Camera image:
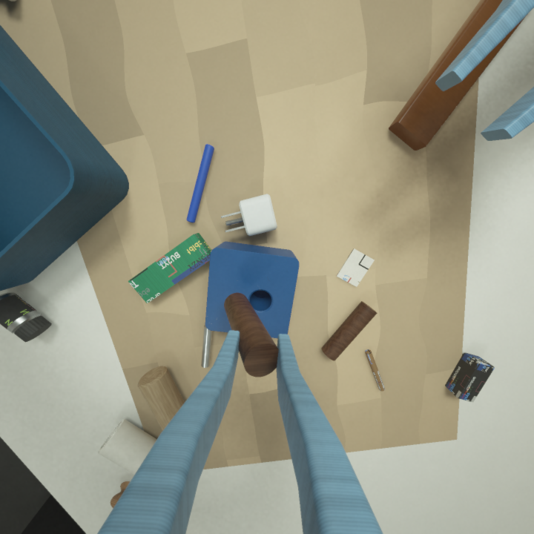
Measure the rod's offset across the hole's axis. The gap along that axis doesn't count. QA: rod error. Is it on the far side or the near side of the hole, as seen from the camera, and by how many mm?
Near side, 3.6 mm

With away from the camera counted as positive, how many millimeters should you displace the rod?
3.6 mm

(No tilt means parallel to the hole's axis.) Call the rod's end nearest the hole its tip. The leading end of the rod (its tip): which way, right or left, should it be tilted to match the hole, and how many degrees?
Right, 19°

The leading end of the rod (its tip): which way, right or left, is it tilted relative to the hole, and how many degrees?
Left, 19°

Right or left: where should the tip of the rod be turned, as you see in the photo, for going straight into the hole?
right

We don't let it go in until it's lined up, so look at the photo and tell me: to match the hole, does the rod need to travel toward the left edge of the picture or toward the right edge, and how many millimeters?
Toward the right edge, 18.5 mm
